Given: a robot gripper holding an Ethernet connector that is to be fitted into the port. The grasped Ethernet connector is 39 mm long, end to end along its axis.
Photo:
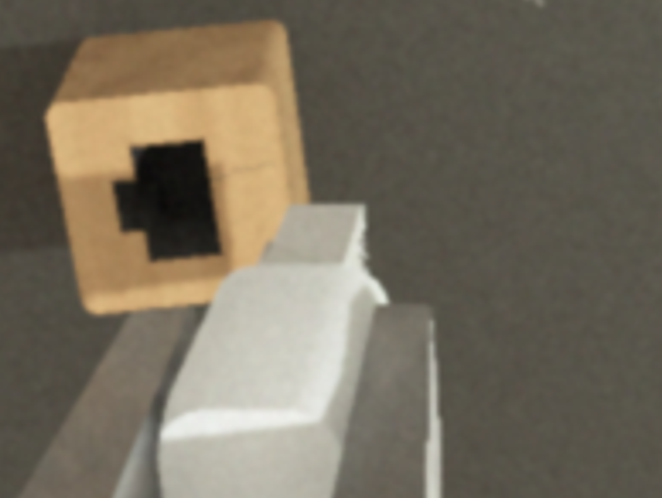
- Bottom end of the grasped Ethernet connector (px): (330, 263)
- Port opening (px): (176, 201)
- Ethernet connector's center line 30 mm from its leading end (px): (274, 429)
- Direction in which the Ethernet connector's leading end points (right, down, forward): [0.04, -0.39, 0.92]
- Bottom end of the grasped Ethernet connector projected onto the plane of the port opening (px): (335, 202)
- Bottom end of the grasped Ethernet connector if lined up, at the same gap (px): (159, 263)

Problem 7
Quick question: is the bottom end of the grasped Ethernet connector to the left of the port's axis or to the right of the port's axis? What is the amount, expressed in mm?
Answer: Right, 14.9 mm

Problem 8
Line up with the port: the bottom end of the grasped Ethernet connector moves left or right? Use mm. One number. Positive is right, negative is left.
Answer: -14.9

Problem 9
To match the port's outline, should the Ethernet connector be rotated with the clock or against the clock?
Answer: against

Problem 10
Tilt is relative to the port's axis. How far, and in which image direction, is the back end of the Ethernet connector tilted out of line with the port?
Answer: 6° to the left

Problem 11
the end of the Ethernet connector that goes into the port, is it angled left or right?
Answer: right
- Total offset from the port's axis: 15.1 mm
